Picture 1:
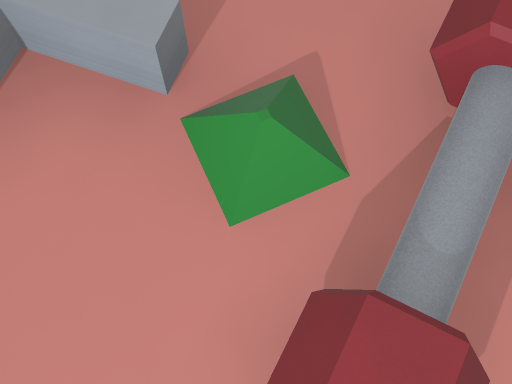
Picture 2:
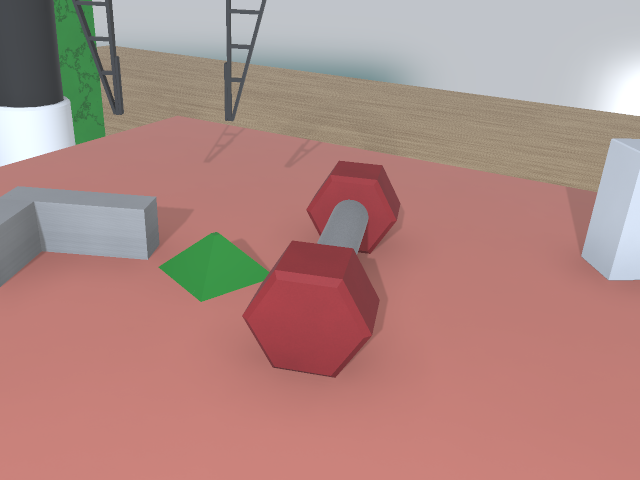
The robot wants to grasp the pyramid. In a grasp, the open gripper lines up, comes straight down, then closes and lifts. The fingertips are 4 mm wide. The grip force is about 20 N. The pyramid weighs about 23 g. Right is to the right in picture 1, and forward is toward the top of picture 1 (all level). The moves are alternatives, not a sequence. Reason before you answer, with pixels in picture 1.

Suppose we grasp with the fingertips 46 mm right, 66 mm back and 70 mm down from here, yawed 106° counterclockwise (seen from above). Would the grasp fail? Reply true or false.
Open fingertips: (339, 222) and (337, 69)
Their height above the table: 12 mm
Way in: clear.
Between the pads: nothing. They close 6 mm short of it.
Answer: true

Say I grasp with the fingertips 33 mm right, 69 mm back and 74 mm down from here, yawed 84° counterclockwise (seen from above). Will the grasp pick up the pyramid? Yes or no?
Open fingertips: (270, 225) and (335, 86)
Their height above the table: 8 mm
Way in: clear.
The fingers overlap it by 8 mm from their tips.
They meet a corner or a slope.
That's too steep for friction to hold.
Answer: No
